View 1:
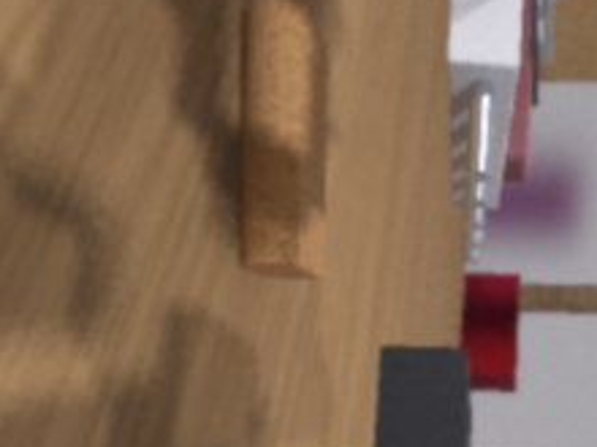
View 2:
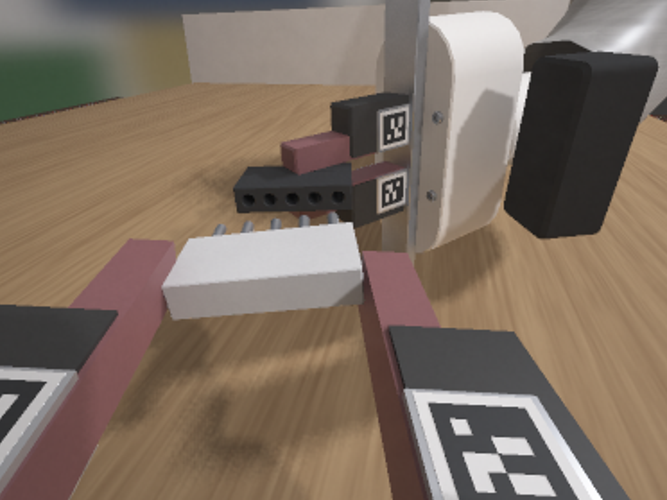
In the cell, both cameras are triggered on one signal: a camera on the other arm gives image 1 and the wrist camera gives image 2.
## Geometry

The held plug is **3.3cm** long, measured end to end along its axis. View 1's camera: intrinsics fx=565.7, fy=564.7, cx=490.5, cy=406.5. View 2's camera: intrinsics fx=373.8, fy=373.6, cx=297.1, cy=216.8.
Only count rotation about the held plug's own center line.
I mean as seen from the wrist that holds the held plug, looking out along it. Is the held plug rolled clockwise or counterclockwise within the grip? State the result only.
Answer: counterclockwise
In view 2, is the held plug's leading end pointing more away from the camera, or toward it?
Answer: away
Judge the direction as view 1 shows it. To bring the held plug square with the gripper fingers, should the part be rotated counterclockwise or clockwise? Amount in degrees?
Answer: 10 deg counterclockwise
